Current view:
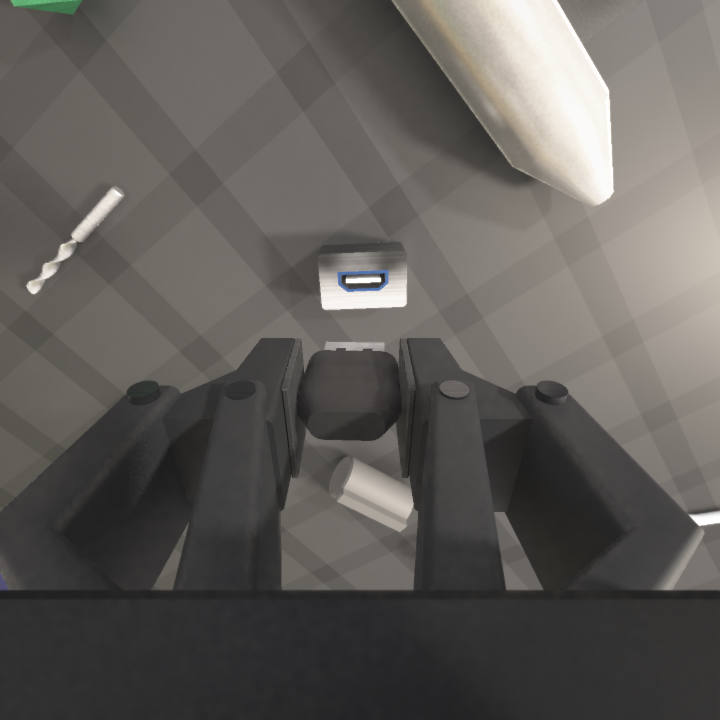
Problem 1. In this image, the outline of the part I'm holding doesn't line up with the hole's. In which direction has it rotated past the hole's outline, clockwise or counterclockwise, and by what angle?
Clockwise, 2°.
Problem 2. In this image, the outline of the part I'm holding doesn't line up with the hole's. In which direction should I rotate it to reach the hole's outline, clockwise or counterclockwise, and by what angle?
Counterclockwise, 2°.
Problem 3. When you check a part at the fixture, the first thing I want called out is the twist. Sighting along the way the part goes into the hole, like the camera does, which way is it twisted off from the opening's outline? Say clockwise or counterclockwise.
clockwise
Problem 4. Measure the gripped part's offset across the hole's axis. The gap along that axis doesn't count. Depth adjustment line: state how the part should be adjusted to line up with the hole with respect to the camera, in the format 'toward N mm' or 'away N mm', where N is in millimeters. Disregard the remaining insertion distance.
toward 4.5 mm
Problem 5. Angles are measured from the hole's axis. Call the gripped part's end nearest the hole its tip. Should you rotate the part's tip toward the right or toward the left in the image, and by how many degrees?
Toward the left, 2°
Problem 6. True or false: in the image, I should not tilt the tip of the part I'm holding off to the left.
False
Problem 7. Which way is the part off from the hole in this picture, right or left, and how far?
Left, 2.1 mm
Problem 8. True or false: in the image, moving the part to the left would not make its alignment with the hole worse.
False
